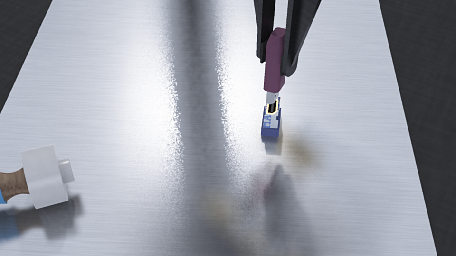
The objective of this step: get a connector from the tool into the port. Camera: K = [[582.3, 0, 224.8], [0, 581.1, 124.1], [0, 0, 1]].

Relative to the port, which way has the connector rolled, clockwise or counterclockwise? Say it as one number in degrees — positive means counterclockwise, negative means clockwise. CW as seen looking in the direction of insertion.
-15
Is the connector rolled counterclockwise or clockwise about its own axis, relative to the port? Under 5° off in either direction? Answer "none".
Clockwise
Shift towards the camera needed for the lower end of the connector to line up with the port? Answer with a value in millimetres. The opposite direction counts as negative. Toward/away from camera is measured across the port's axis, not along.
-9
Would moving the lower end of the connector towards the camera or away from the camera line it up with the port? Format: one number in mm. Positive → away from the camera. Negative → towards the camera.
9
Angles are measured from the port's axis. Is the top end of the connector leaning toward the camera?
No
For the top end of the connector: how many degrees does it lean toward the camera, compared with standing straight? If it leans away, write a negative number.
-10°
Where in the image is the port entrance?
(272, 105)
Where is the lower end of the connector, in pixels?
(272, 98)
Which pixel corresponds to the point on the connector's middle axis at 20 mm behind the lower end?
(275, 70)
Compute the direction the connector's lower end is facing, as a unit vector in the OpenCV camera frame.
[-0.03, 0.81, 0.58]
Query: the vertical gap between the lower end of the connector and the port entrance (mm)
14
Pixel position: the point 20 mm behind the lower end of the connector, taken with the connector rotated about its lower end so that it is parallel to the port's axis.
(275, 74)
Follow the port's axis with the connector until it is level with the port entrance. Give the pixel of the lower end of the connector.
(271, 115)
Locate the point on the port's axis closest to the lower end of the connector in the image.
(273, 89)
